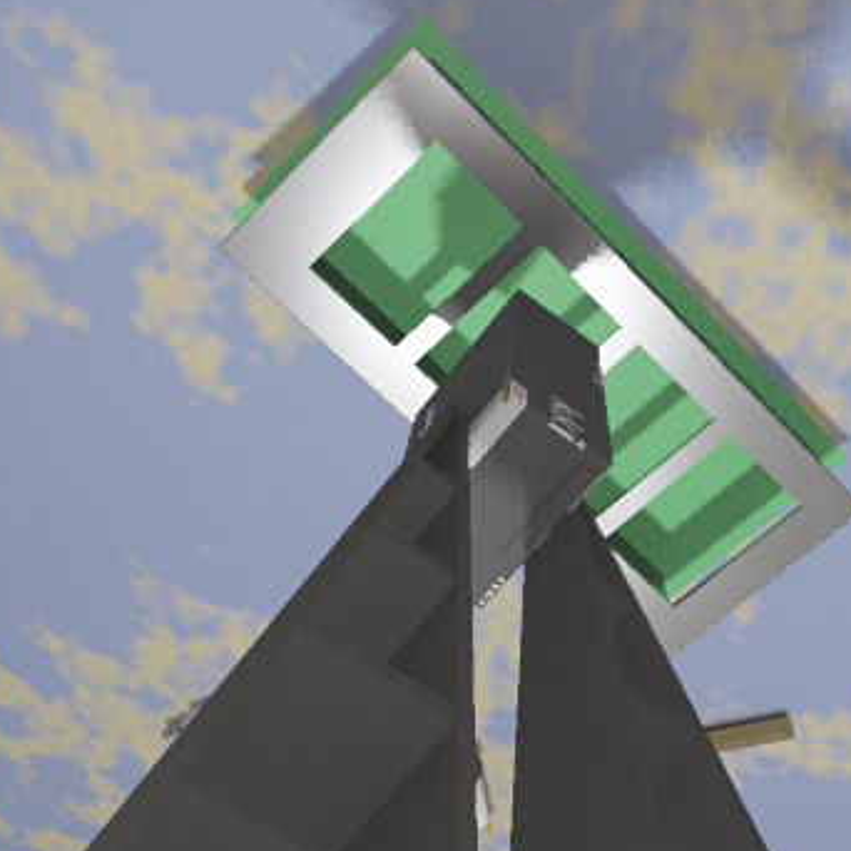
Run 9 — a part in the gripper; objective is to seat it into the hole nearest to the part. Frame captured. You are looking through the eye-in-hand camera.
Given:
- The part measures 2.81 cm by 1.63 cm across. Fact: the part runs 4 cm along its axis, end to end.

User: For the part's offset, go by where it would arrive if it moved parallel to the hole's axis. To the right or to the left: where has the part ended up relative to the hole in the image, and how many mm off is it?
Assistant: To the left, 1.8 mm

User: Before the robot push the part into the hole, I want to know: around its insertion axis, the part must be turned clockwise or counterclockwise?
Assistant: Clockwise

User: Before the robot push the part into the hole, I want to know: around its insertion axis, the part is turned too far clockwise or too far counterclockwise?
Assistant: Too far counterclockwise

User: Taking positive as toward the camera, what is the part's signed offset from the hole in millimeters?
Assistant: +4.4 mm
